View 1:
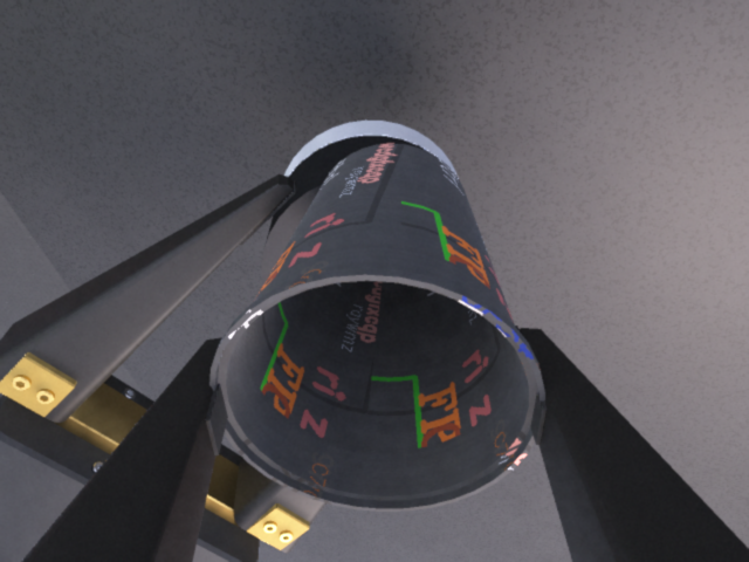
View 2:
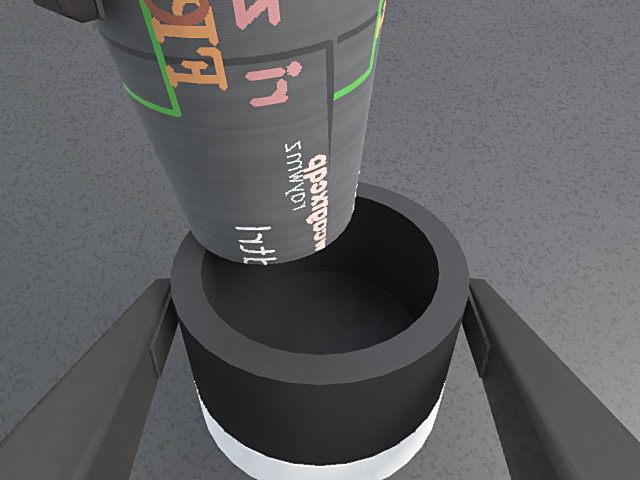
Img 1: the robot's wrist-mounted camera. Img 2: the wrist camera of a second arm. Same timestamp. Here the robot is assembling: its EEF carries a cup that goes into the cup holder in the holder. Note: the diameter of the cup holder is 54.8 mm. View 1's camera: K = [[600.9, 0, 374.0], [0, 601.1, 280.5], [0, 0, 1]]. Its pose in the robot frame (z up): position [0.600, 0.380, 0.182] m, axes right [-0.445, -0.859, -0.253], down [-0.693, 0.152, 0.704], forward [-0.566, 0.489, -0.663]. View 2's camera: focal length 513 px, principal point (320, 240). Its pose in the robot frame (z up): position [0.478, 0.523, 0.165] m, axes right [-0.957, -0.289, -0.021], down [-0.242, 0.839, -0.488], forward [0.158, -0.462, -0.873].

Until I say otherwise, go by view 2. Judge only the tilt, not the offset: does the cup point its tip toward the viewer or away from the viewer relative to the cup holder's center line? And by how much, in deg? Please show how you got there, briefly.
Tip at (271, 202)
30 mm back along its center line: (256, 98)
If it were straight, that would be at (262, 93)
The difference has a component of 4.9 px toward the viewer
At about 1.96 px/mm, that's 4.9 / 1.96 = 2.5 mm
Its tail end leans asin(2.5 / 30) = 5° that way, so its tip points away from the viewer
Final answer: Away, 5°
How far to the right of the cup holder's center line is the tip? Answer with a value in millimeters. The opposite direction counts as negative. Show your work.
Tip at (271, 202), cup holder at (320, 258)
Gap along the axis ≈ 2.2 mm
Pushed straight in, it lands at (271, 209)
Its miss has a component of 46.2 px to the left
Scale that way ≈ 4.04 px/mm
Offset = 46.2 / 4.04 = 11.4 mm
Final answer: -11.4
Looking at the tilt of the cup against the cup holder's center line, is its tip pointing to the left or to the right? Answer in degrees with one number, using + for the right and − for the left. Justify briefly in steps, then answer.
Tip at (271, 202)
30 mm back along its center line: (256, 98)
If it were straight, that would be at (262, 93)
The difference has a component of 5.7 px to the left
At about 4.57 px/mm, that's 5.7 / 4.57 = 1.2 mm
Its tail end leans asin(1.2 / 30) = 2° that way, so its tip points to the right
Final answer: 2
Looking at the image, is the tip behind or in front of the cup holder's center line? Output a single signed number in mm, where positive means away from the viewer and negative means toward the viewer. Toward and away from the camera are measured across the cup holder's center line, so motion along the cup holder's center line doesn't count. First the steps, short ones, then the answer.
View 2: tip at (271, 202), cup holder at (320, 258)
View 1: tip at (392, 214), cup holder at (373, 276)
Let g be the gap along the axis, d the offset away from view 2's camera, and s the offset to the right in view 2
s ≈ -11.4 mm
In view 2 it looks 14.5 mm out along the axis: 0.74 g + 0.67 d + 0.04 s = 14.5
In view 1 it looks -17.5 mm out along the axis: 0.54 g - 0.59 d + 0.59 s = -17.5
Solving: g = 2.0 mm, d = 20.1 mm
Final answer: 20.1
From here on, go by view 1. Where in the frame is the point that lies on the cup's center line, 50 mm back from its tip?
(382, 326)
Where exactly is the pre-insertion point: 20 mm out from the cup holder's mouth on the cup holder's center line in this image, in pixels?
(374, 315)
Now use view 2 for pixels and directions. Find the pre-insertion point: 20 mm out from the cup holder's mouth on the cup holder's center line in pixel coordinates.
(320, 187)
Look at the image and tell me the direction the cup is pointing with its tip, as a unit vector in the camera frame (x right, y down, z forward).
[0.04, 0.70, 0.71]
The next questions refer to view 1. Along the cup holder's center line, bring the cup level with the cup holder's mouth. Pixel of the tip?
(392, 211)
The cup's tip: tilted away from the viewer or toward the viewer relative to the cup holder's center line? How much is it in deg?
Toward, 2°
